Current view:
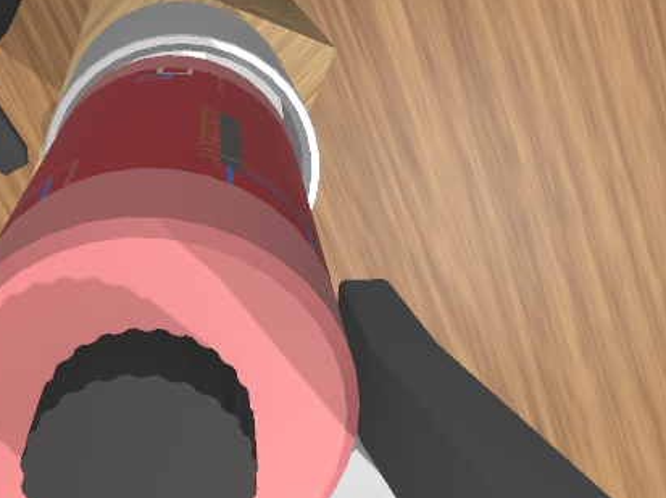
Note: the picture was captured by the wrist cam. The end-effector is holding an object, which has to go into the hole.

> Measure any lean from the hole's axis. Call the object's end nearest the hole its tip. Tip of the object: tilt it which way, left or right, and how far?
2° to the left
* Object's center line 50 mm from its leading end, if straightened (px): (177, 249)
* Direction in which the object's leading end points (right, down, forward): [-0.04, -0.37, 0.93]
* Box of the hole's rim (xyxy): [60, 52, 303, 284]
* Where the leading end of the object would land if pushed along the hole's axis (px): (176, 171)
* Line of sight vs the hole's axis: 17 degrees
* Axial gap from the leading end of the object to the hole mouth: 1.2 mm
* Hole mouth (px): (183, 173)
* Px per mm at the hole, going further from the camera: 3.9
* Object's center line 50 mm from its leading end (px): (167, 250)
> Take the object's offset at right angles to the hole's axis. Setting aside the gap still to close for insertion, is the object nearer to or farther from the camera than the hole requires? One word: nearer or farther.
nearer
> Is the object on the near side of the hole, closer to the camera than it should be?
Yes
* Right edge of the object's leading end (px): (287, 172)
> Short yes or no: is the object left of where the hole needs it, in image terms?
Yes
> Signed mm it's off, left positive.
1.6 mm
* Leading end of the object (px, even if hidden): (176, 172)
